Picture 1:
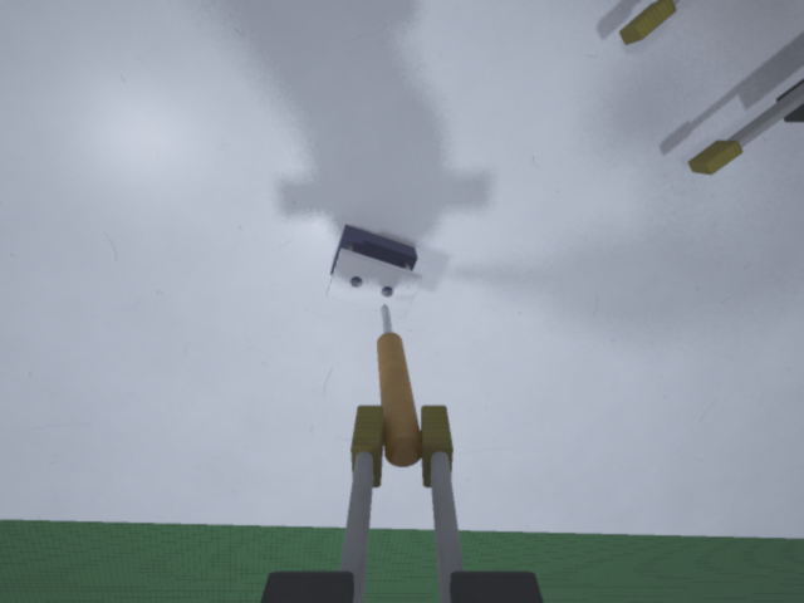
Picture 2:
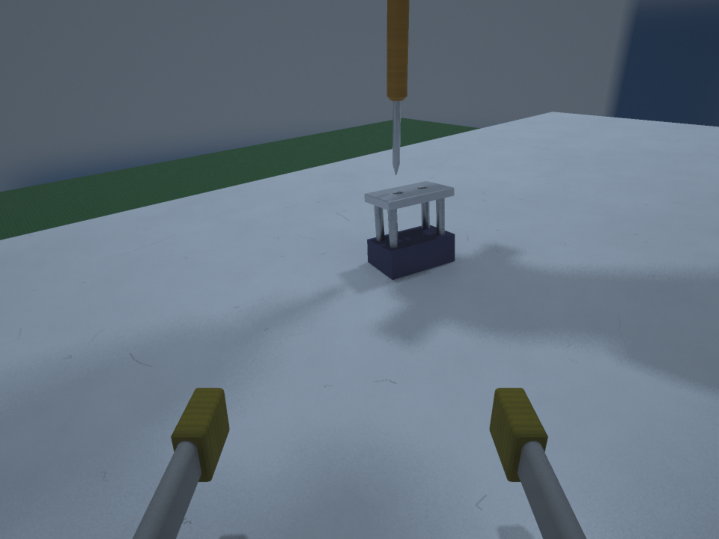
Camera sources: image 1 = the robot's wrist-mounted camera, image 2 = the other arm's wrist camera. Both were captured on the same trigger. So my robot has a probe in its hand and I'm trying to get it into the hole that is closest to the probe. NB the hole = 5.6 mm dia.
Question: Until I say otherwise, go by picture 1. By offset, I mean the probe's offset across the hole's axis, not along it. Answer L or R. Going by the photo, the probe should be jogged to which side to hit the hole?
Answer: R
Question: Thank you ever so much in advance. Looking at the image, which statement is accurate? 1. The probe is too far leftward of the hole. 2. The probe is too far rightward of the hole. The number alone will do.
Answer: 1
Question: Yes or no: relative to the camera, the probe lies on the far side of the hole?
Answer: Yes
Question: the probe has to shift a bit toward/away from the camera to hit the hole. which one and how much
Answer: toward, 2 mm
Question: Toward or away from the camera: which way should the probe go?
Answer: Toward the camera
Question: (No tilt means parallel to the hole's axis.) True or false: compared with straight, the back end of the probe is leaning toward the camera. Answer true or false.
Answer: true
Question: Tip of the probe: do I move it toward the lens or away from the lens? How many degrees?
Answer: Toward the lens, 5.1°
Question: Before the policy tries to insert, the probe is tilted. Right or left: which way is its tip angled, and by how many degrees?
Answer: Left, 1.5 degrees
